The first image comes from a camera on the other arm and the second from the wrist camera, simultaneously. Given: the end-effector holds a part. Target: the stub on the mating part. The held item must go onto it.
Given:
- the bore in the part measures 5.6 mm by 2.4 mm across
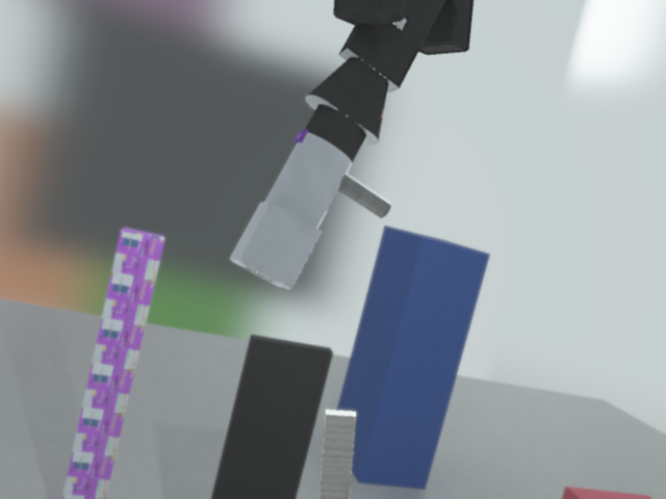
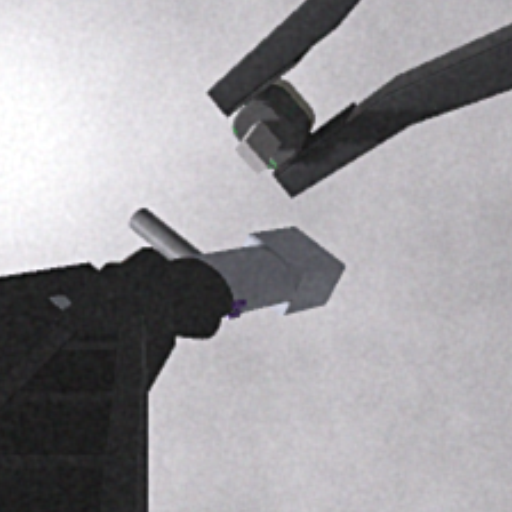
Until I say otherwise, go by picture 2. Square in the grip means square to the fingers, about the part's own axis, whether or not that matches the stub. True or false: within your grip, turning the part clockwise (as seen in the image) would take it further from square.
True

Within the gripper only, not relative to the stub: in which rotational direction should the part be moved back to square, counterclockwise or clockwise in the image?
Counterclockwise

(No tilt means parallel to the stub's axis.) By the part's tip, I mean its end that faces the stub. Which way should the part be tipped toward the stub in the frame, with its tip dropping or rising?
rising

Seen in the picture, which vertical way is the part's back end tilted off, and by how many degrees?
Up, 7.3°

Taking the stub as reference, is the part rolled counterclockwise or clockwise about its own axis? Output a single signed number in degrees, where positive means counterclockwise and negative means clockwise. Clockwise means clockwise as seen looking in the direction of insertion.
+20.9

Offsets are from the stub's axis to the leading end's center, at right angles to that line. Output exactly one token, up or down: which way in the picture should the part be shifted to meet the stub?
up
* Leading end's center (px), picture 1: (259, 274)
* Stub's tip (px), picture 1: (340, 412)
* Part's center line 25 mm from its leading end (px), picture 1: (328, 146)
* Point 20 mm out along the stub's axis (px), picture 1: (349, 298)
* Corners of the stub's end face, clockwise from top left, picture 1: (325, 409), (355, 411), (356, 416), (325, 414)
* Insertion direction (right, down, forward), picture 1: [-0.07, 0.99, 0.11]
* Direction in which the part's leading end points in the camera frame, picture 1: [-0.45, 0.87, -0.18]
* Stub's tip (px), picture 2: (250, 158)
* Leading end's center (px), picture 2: (310, 265)
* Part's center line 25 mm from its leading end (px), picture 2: (200, 287)
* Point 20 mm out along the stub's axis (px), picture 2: (231, 186)
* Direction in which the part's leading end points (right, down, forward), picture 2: [0.45, -0.11, 0.89]
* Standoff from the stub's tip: 23.3 mm
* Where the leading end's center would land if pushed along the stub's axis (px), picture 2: (324, 225)
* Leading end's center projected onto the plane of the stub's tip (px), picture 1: (251, 410)
